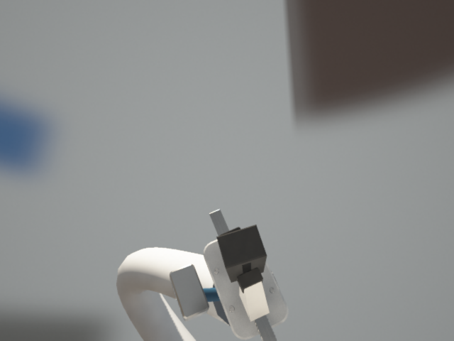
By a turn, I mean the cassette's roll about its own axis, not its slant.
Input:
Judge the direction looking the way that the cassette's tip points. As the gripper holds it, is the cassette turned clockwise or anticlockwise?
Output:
Anticlockwise
